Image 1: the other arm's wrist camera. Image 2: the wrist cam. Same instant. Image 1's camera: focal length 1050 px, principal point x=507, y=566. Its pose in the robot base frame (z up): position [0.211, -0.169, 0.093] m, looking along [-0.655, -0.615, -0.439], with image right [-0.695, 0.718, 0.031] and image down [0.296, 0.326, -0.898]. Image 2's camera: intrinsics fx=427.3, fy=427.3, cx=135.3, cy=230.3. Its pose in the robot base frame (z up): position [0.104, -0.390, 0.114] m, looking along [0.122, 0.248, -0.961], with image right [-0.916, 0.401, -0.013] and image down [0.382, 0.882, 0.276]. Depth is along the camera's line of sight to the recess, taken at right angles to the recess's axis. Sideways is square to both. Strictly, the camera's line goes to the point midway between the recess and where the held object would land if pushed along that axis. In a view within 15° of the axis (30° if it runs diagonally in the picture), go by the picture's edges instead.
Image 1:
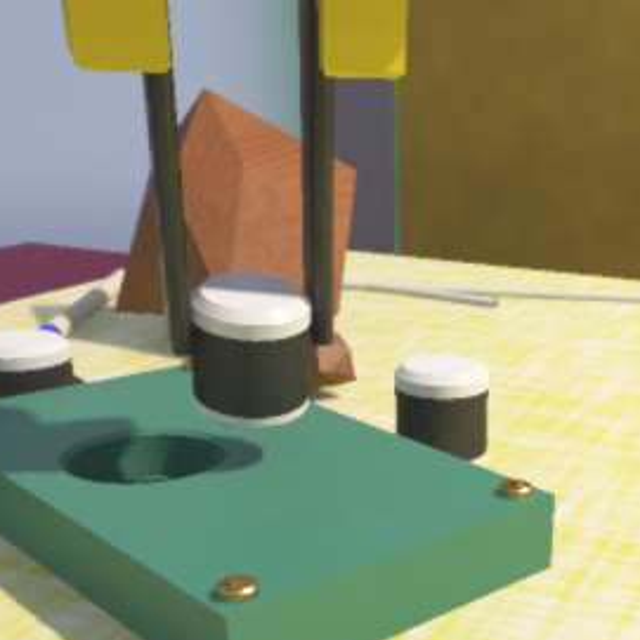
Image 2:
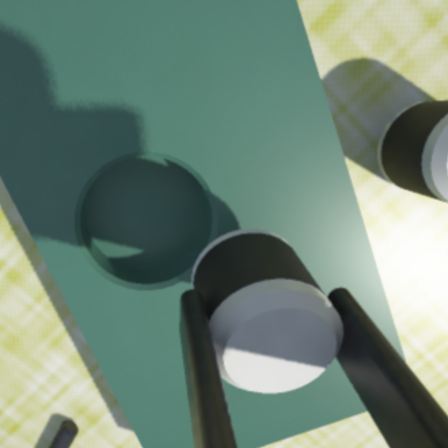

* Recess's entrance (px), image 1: x=146, y=454
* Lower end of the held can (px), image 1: x=251, y=408
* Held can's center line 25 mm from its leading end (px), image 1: x=250, y=292
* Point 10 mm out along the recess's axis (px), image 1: x=140, y=407
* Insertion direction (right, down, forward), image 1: [-0.03, 0.90, 0.44]
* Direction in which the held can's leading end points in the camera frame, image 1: [-0.14, 0.80, 0.58]
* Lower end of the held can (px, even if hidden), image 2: x=242, y=270
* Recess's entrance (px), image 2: x=146, y=224
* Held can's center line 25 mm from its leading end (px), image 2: x=279, y=351
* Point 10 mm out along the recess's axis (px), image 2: x=146, y=236
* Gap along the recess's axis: 1.03 cm
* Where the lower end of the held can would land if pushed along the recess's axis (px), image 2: x=232, y=254
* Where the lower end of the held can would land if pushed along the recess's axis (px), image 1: x=255, y=455
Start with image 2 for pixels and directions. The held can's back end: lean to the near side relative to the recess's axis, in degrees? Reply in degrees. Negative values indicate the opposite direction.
-11.4
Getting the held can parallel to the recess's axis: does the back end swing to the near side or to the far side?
Near side
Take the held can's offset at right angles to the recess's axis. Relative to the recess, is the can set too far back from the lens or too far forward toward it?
Too far back from the lens, 14.7 mm.
